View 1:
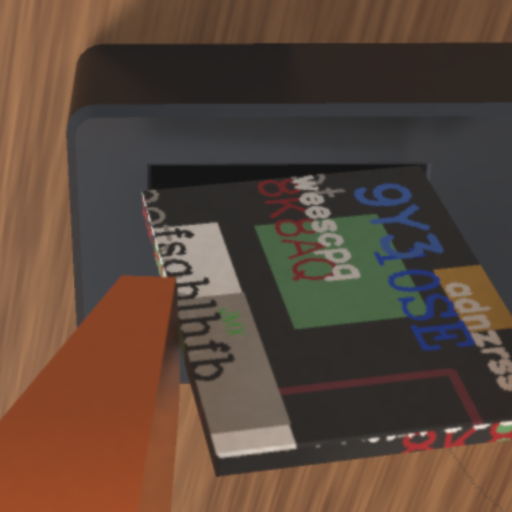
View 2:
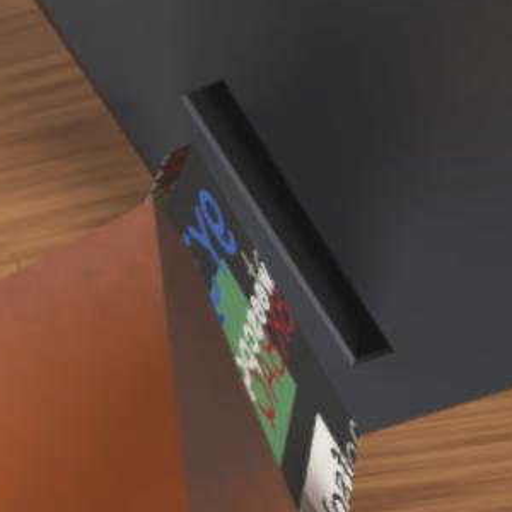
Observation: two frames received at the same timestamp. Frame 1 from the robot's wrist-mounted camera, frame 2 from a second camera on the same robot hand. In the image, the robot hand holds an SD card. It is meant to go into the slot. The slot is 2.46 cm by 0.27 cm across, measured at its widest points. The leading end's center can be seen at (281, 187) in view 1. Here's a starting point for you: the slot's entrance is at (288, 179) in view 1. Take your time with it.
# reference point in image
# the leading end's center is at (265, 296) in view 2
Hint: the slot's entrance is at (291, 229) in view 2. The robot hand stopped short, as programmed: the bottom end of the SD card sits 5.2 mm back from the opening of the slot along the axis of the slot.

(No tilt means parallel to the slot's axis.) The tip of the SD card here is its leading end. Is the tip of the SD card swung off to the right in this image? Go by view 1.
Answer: No.
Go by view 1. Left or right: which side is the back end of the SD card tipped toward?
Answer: Right
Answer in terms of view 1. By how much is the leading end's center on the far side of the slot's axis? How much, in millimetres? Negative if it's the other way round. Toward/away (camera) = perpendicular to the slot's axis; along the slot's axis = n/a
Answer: -2
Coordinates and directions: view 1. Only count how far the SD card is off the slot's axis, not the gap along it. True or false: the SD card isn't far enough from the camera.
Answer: True
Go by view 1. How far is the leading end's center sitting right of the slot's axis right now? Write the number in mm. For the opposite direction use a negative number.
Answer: -1
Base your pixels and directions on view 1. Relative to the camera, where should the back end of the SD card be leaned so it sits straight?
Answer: Toward the camera
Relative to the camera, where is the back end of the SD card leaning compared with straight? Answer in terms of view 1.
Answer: Away from the camera
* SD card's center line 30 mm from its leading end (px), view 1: (386, 424)
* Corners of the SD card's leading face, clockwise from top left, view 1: (141, 189), (418, 164), (416, 184), (142, 211)
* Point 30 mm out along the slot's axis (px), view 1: (322, 376)
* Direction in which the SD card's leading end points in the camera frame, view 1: [-0.18, -0.60, 0.78]
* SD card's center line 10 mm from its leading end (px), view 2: (247, 366)
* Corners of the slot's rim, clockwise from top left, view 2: (185, 98), (220, 81), (388, 350), (354, 361)
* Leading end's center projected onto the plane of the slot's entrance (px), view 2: (273, 251)
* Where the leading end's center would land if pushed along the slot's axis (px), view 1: (277, 159)
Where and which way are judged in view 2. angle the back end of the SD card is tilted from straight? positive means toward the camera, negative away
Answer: +11°
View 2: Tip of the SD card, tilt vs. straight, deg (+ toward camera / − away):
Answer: -11°
